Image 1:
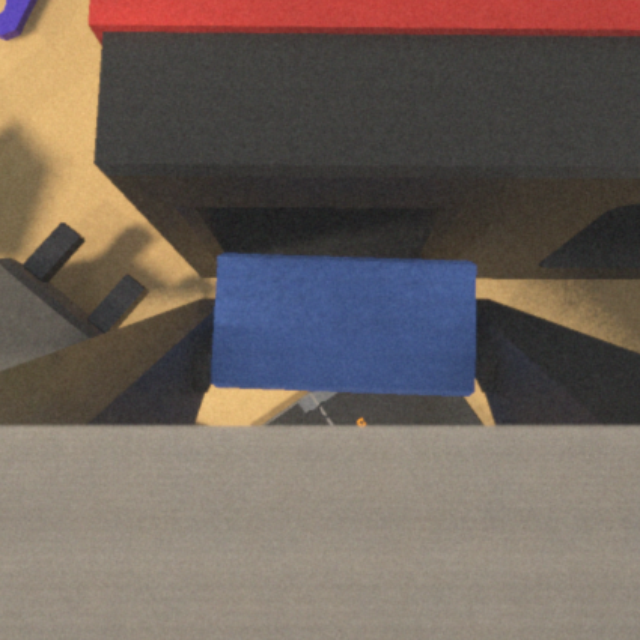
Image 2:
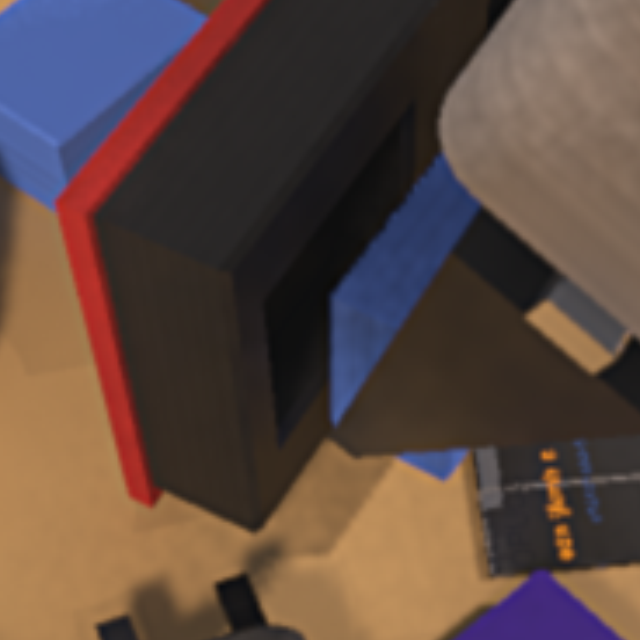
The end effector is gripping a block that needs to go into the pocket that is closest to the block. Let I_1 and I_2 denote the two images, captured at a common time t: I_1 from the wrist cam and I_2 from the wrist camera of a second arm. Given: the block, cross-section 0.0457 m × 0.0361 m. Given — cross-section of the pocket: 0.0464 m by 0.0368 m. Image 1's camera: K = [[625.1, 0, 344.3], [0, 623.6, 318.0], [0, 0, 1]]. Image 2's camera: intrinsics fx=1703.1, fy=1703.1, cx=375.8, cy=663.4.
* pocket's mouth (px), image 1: (320, 240)
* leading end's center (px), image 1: (346, 275)
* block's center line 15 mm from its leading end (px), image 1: (344, 347)
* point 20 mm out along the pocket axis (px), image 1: (320, 335)
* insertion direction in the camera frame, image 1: [0.00, -0.99, 0.16]
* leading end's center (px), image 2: (398, 270)
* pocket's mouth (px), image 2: (345, 278)
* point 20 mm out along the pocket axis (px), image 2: (447, 322)
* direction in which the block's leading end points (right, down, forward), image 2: [-0.86, -0.47, 0.21]
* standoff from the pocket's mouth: 7.6 mm
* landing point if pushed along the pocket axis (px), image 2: (360, 254)
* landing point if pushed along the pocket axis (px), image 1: (346, 239)

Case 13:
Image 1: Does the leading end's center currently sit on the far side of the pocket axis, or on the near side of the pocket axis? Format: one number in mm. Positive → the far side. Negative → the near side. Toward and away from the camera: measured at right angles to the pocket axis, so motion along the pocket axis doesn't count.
-0.9

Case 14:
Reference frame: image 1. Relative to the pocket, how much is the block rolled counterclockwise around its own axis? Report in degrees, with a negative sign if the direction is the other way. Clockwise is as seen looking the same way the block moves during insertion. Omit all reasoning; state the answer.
1

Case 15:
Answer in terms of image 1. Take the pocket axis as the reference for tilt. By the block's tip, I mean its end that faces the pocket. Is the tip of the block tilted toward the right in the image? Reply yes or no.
yes

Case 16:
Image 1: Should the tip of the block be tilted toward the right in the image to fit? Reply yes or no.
no

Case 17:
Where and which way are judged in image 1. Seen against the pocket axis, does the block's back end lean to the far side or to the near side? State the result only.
far side

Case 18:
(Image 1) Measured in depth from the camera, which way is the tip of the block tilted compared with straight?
Toward the camera
